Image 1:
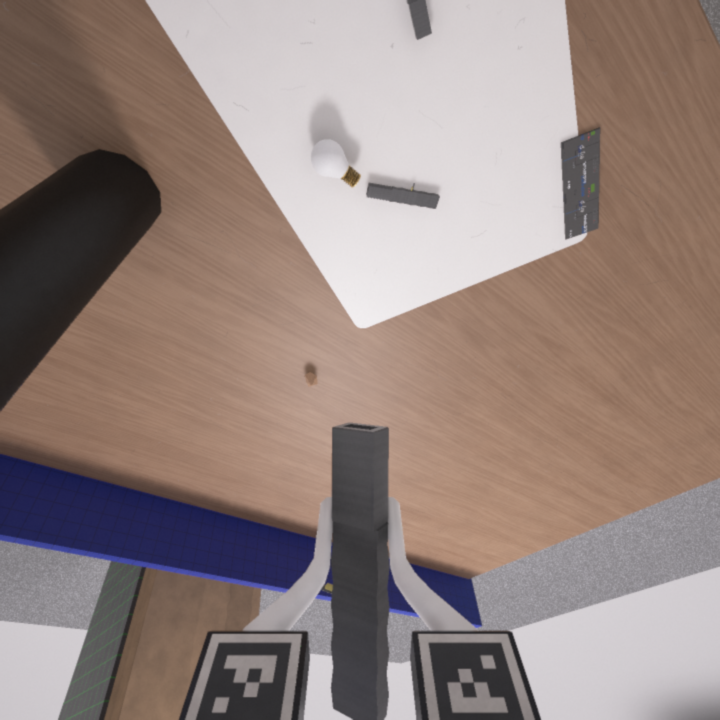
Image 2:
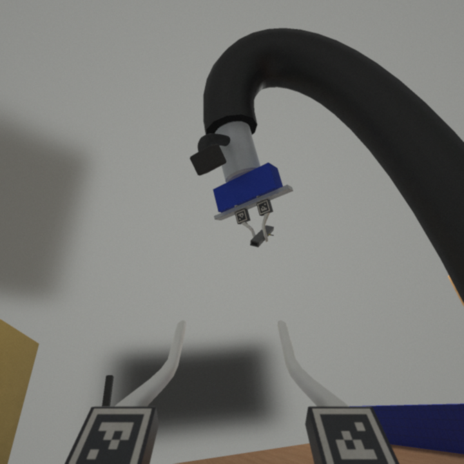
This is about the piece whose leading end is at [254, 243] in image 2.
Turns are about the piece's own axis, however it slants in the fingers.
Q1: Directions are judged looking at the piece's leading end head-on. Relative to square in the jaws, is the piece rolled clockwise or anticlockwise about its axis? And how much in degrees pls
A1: 32 degrees clockwise

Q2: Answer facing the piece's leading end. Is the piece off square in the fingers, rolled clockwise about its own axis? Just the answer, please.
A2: Yes
